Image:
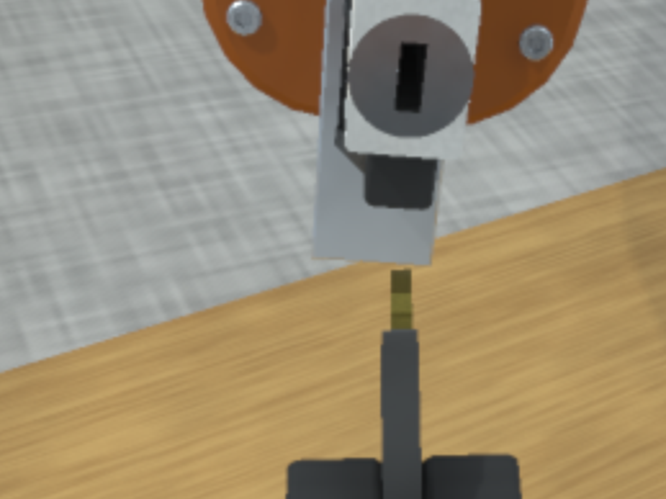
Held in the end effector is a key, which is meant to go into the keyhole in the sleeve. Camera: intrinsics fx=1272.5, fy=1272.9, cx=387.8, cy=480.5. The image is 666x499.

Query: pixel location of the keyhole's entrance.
[410, 77]
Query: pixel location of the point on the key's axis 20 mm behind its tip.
[402, 377]
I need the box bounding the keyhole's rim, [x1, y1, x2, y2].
[394, 41, 427, 113]
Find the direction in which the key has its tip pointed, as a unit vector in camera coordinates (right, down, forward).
[0.00, -0.62, 0.79]
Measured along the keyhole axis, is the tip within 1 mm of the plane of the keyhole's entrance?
Yes
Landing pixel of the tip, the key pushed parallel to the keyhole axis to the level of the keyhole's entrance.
[401, 276]
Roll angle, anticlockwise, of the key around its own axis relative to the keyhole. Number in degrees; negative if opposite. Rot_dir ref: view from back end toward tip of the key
7
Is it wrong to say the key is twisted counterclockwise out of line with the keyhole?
No
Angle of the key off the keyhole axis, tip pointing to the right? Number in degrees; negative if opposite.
1
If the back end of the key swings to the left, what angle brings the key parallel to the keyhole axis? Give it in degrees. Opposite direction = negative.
-1
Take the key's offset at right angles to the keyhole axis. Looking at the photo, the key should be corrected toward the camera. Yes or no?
Yes
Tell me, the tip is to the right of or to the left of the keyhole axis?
Left
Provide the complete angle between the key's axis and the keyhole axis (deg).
1°
